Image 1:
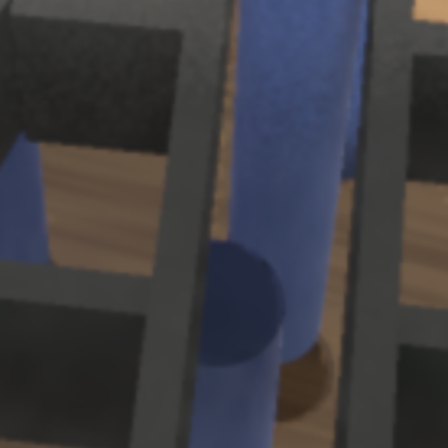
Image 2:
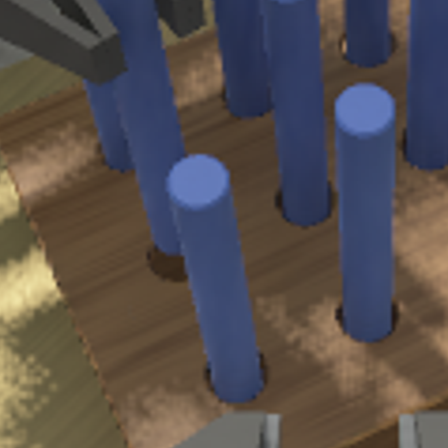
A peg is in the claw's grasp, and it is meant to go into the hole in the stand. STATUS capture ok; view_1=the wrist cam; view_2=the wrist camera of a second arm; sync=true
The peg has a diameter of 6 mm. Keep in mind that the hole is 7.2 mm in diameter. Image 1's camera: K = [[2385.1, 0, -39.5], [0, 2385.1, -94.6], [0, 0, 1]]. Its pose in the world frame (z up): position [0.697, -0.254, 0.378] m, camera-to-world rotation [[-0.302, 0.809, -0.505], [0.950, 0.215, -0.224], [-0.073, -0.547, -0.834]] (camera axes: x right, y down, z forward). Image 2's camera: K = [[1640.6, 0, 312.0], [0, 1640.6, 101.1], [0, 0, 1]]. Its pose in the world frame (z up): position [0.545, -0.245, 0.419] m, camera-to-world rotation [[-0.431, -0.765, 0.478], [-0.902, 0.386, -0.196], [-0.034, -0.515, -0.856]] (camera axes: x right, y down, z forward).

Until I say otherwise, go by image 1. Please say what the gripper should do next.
It's lined up and straight, so guide it straight in.
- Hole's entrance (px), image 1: (271, 367)
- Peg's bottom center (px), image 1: (272, 320)
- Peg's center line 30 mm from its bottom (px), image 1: (293, 85)
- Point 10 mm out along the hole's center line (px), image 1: (277, 304)
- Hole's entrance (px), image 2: (178, 255)
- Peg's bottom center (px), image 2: (177, 234)
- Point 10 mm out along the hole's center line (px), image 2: (170, 219)
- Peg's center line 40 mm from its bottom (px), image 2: (137, 61)
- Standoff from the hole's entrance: 6 mm
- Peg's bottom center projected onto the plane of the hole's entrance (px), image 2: (182, 256)
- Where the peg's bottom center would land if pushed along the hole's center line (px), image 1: (268, 360)
